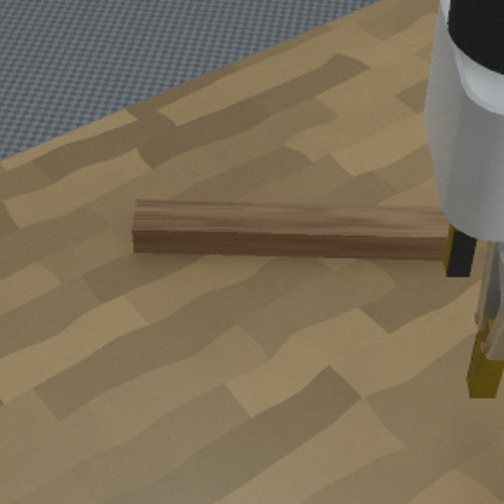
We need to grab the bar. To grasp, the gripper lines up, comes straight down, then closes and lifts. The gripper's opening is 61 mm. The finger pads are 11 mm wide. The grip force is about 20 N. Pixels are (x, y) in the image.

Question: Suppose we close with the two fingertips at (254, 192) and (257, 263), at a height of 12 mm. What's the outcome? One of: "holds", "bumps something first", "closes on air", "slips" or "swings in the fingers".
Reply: holds
